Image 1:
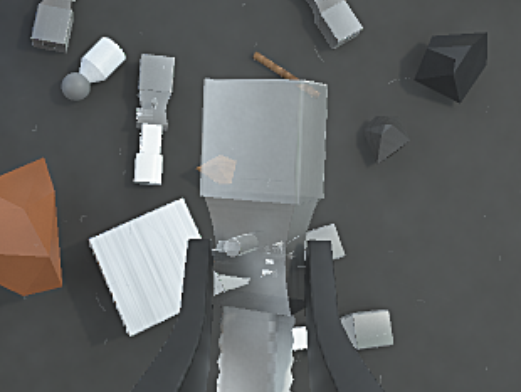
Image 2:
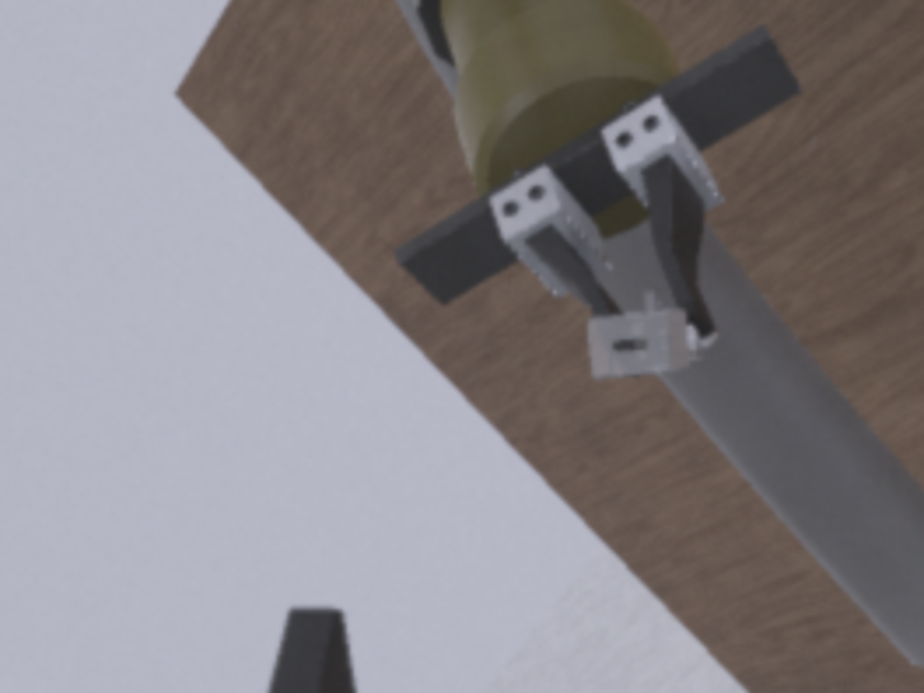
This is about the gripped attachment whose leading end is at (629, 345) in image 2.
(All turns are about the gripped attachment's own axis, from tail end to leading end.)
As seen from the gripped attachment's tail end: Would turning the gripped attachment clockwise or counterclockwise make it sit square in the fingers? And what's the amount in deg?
24° clockwise

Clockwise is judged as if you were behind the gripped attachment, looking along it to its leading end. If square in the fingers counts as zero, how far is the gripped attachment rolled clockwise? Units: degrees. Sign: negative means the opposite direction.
-24
